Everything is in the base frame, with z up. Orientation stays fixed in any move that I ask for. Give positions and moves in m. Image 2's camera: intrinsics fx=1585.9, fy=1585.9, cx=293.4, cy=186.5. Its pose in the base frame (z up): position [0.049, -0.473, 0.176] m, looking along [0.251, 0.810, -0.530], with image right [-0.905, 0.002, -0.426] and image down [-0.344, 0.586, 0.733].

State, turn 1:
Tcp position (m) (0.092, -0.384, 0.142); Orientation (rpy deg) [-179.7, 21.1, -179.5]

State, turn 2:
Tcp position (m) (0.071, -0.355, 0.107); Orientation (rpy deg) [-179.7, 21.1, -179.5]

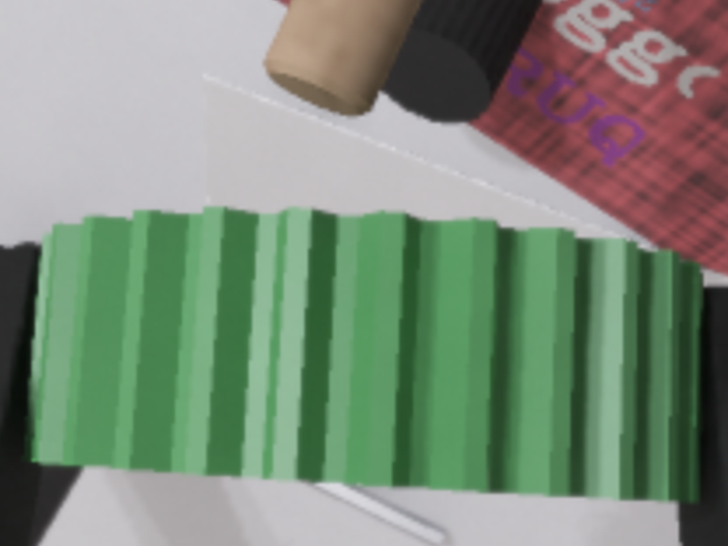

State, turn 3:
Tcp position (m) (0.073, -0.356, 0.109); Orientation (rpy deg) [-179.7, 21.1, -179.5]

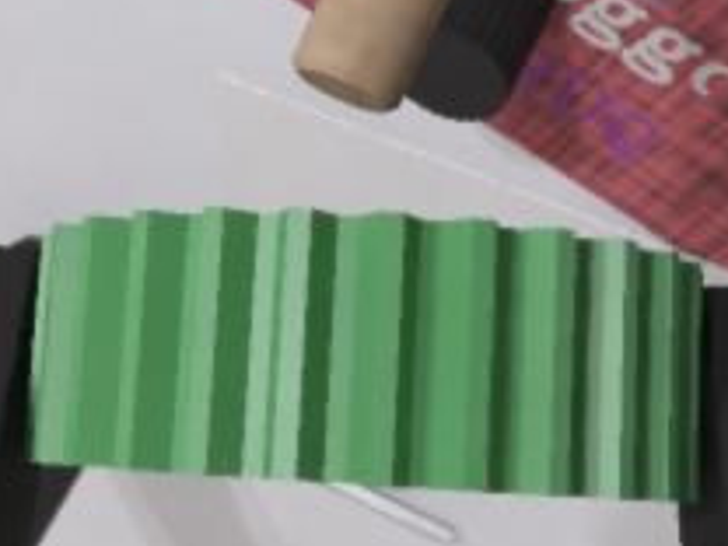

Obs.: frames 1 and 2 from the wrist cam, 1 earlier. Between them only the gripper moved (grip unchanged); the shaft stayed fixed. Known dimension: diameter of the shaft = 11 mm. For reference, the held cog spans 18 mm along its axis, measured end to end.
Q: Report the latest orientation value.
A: [-179.7, 21.1, -179.5]
